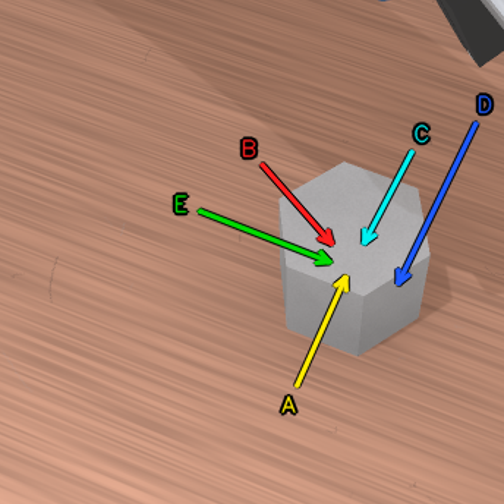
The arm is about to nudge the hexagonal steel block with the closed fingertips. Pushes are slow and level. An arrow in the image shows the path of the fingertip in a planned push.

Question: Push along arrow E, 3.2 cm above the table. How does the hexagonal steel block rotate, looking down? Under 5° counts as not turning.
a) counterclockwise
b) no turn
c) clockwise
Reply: a
